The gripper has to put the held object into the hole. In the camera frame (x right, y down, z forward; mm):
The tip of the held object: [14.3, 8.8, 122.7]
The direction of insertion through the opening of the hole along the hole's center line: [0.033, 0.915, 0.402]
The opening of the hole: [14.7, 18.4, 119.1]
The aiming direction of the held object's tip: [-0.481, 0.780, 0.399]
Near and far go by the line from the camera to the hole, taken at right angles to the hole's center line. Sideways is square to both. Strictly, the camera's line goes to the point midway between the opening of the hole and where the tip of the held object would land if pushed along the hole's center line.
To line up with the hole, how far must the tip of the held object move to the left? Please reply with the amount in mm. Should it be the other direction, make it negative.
-1.0

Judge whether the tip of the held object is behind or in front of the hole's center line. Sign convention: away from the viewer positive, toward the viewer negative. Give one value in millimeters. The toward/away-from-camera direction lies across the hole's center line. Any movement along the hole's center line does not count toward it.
7.1

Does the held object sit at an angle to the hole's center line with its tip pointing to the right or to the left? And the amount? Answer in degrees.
left, 31°
